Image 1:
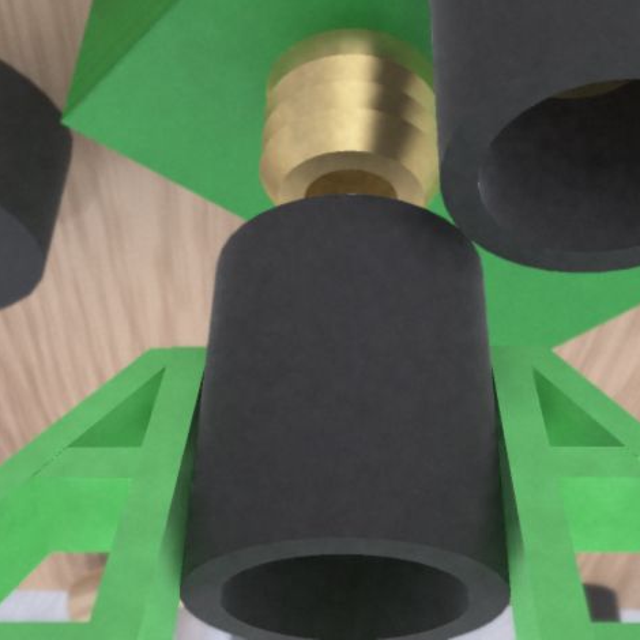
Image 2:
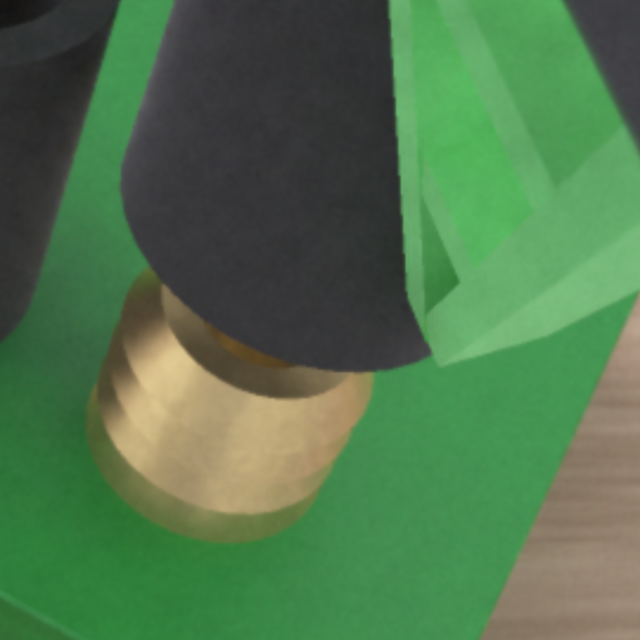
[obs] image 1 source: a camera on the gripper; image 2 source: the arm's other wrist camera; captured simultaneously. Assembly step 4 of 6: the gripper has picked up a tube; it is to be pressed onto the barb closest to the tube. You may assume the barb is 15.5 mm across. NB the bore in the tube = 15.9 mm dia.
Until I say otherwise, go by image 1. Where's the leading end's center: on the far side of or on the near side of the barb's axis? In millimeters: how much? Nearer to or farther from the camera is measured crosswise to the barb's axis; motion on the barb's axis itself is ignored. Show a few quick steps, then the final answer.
Image 1: leading end at (349, 277), barb at (351, 200)
Image 2: leading end at (306, 223), barb at (264, 314)
Let g be the gap along the axis, d the offset away from image 1's camera, and s the offset to the right in image 1
s ≈ 0.0 mm
In image 1 it looks 6.0 mm out along the axis: 0.77 g + 0.64 d = 6.0
In image 2 it looks 0.0 mm across the axis (right is positive): 0.82 d - 0.57 s = 0.0
Solving: g = 7.8 mm, d = 0.0 mm
=> 0.0 mm
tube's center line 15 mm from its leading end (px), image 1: (347, 454)
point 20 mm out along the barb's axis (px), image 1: (347, 418)
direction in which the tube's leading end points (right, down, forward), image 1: [0.00, -0.78, 0.62]
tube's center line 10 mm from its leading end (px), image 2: (368, 87)
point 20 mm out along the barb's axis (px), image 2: (383, 54)
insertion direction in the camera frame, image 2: [-0.35, 0.50, 0.79]
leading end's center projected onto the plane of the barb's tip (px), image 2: (264, 314)
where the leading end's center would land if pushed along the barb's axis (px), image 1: (351, 200)
